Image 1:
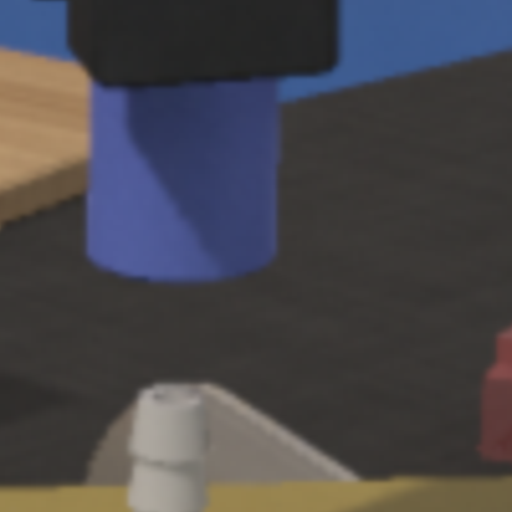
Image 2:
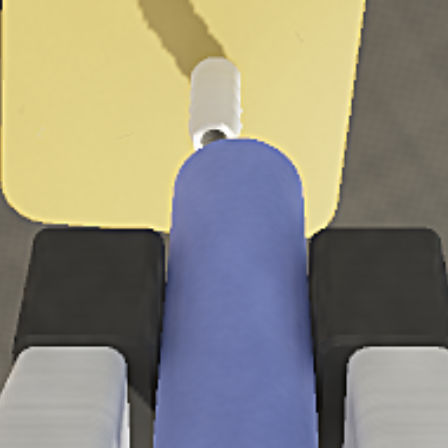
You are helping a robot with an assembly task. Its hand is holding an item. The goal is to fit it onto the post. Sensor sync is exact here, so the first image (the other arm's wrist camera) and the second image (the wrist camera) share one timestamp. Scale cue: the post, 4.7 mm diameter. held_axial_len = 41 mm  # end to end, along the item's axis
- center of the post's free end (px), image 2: x=214, y=141
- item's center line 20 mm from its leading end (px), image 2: x=236, y=332
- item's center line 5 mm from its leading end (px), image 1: x=183, y=169
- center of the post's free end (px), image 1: x=172, y=396
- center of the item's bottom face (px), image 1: x=181, y=256
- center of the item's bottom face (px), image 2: x=238, y=193
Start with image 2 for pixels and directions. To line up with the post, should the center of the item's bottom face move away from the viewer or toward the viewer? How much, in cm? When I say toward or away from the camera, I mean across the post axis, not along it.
toward, 0.03 cm
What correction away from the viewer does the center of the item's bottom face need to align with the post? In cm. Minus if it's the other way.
-0.03
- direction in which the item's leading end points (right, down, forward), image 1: [-0.03, 1.00, 0.06]
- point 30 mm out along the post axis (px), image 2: x=208, y=334
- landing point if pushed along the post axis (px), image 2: x=238, y=144
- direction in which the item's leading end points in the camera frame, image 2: [0.02, -0.53, 0.85]
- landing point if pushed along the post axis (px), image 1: x=174, y=409
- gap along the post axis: 0.88 cm
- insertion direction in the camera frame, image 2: [0.01, -0.52, 0.86]
